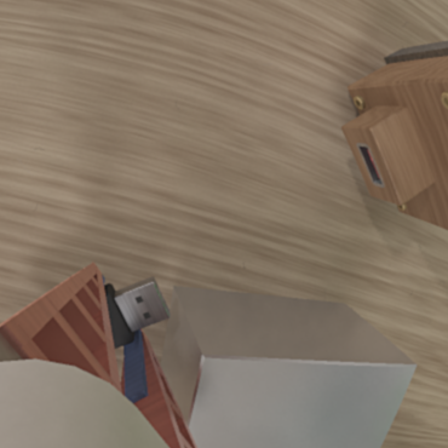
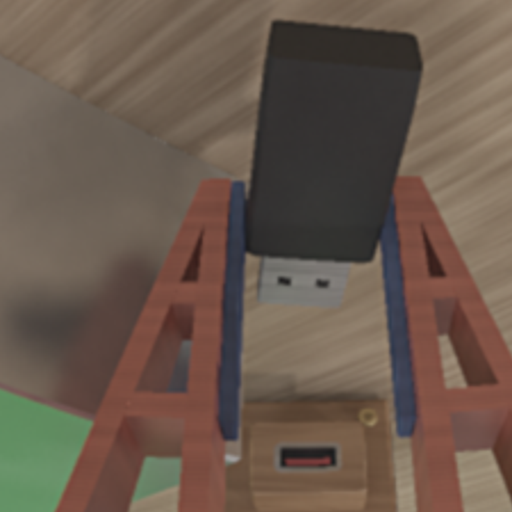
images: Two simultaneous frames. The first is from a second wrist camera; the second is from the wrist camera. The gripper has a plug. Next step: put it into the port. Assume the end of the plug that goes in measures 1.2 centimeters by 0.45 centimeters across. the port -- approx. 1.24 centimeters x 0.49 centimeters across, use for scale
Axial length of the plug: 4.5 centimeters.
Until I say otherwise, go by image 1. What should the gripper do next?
Tilt the plug's tail end 10° down in the image and 3° closer to the camera, pivoting on its leading end. Shift the plug 0.8 mm farther from the camera. Then slide it straight in.

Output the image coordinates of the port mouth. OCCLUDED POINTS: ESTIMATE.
(370, 165)

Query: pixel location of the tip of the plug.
(162, 296)

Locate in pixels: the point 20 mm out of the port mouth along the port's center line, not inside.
(319, 197)

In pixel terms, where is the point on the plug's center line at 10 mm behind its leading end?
(129, 309)

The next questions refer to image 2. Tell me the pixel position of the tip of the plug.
(298, 294)

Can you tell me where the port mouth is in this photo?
(308, 457)

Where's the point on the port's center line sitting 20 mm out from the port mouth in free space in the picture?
(305, 424)

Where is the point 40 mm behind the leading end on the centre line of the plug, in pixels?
(340, 77)

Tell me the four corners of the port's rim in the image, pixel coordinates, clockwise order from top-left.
(279, 447), (336, 446), (337, 466), (279, 467)

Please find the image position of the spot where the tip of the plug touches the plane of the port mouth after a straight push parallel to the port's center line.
(308, 460)

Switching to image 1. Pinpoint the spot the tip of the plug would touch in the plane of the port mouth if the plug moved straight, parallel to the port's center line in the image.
(372, 165)

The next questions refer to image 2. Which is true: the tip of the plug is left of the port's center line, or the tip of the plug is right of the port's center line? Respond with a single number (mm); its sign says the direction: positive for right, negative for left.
0.0
